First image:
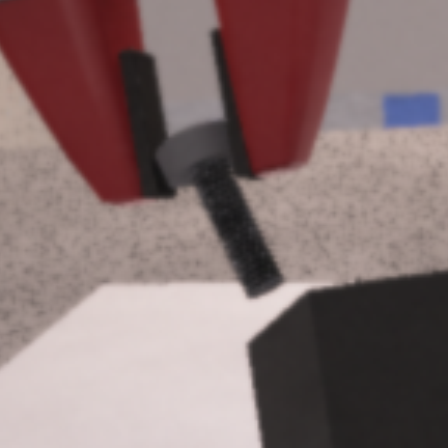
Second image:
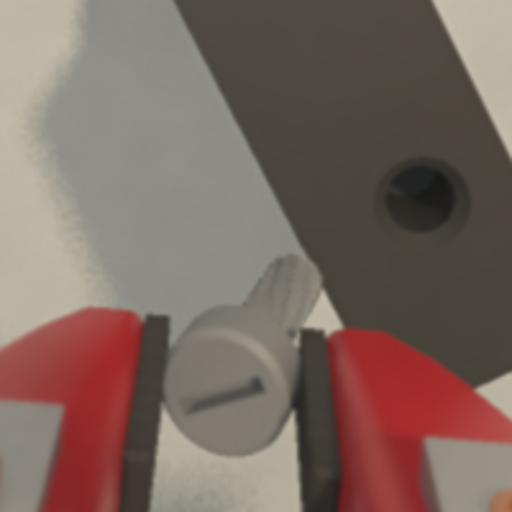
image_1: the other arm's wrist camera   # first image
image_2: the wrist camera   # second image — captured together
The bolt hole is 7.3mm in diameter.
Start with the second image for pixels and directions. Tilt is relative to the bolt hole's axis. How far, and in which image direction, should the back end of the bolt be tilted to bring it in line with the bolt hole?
17° to the right

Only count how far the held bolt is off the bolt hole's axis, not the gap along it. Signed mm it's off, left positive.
14.5 mm

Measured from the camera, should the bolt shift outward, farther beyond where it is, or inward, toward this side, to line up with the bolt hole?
Inward

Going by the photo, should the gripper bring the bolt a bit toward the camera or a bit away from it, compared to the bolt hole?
A bit toward the camera, 3.6 mm.

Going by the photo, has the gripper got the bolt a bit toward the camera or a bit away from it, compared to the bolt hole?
A bit away from the camera, 3.6 mm.
